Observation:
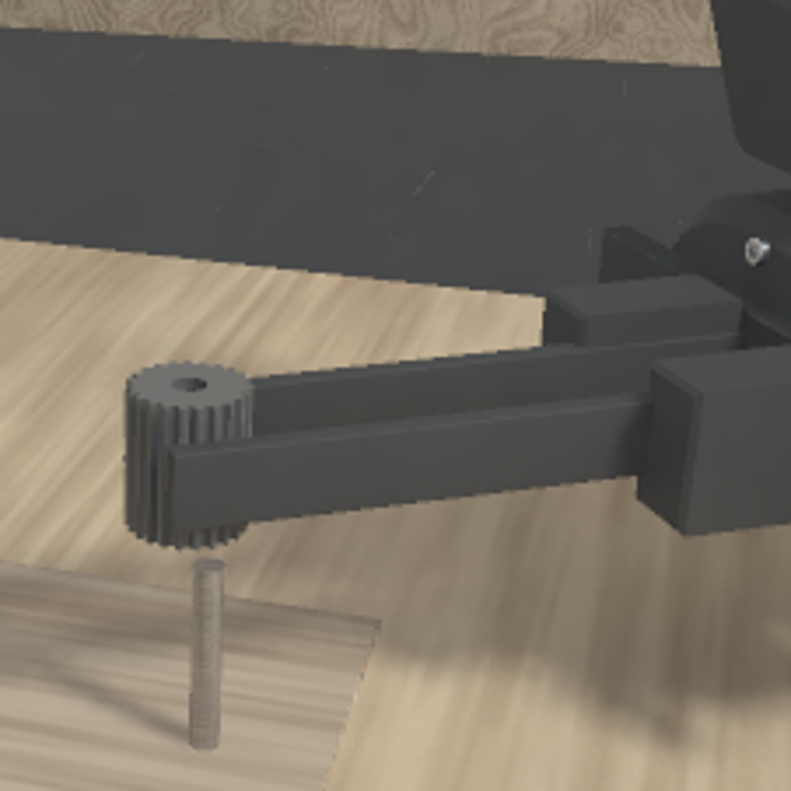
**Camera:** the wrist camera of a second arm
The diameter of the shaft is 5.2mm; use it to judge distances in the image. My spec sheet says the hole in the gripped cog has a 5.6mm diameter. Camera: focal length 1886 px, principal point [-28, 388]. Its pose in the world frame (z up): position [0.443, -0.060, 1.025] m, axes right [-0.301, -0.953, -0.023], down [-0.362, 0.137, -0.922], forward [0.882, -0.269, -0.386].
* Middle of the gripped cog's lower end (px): [186, 522]
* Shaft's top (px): [209, 564]
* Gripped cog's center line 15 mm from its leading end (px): [188, 436]
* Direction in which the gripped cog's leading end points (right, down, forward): [0.02, 0.92, 0.39]
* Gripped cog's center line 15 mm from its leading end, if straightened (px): [188, 436]
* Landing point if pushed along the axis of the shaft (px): [185, 568]

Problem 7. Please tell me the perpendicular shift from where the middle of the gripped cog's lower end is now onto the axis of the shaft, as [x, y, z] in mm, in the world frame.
[-0.2, -4.2, 0.0]

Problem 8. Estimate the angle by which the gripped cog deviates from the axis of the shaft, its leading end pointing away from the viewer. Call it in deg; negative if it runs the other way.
0

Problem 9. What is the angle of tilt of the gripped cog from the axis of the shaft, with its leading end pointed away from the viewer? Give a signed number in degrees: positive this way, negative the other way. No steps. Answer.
0

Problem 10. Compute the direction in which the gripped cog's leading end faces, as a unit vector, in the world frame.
[0.00, 0.00, -1.00]

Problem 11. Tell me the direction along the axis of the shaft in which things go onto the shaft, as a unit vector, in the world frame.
[0.00, 0.00, -1.00]

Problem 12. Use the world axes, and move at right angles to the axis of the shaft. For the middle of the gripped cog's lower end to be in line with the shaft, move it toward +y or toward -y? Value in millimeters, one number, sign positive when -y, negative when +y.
4.2

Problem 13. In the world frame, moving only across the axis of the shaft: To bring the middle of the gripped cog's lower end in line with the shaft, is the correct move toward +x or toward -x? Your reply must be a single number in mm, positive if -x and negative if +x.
0.2
